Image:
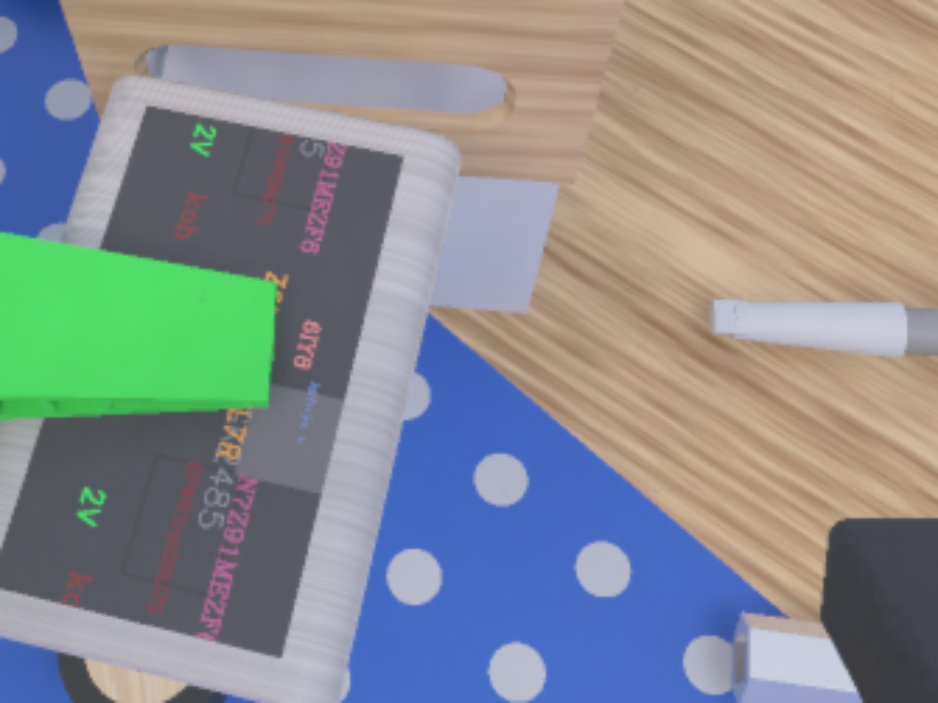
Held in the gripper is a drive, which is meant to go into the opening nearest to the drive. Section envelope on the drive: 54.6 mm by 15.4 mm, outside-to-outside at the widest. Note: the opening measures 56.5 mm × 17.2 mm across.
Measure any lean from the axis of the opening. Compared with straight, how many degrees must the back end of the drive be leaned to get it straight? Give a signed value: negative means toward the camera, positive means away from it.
-5°
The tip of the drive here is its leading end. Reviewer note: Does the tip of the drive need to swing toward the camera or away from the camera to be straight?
The tip needs to swing 5° away from the camera.
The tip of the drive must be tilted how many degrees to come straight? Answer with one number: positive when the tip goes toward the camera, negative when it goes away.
-5°
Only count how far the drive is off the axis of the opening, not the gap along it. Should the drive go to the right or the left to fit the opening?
It should go to the right.
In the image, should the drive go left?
No
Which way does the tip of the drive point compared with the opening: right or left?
Right
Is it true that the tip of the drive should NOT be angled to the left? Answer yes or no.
no
